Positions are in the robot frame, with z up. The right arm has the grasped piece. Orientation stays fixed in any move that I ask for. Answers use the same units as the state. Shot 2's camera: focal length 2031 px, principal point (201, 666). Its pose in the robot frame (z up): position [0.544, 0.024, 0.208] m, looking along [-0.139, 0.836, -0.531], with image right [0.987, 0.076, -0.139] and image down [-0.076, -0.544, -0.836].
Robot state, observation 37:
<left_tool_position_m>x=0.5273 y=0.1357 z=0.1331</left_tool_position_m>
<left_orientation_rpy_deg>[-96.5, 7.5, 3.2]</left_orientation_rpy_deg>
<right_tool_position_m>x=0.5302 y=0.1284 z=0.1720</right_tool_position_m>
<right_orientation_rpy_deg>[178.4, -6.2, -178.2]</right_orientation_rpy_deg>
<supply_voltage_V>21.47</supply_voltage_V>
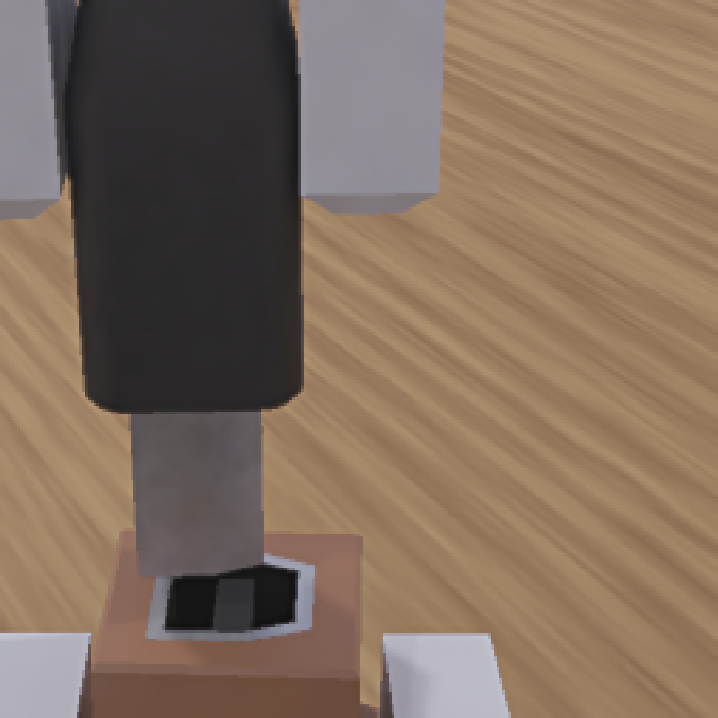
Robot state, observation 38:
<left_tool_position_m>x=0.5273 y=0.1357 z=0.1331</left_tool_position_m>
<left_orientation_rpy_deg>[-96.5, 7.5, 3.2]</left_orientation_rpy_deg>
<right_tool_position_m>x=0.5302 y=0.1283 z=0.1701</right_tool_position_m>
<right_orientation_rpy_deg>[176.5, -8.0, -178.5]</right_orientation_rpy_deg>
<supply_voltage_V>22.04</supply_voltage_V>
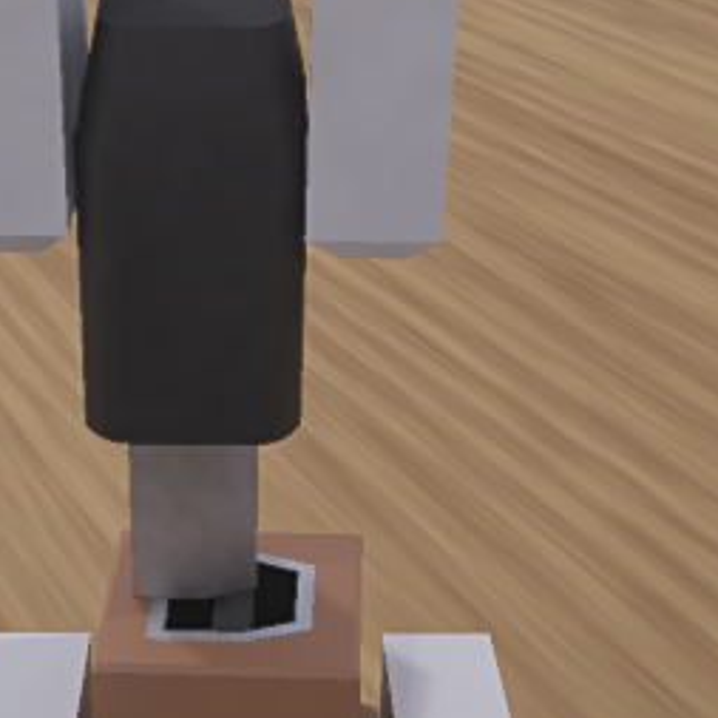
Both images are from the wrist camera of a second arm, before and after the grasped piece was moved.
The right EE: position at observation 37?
x=0.5302 y=0.1284 z=0.1720

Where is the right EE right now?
x=0.5302 y=0.1283 z=0.1701

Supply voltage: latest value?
22.04 V
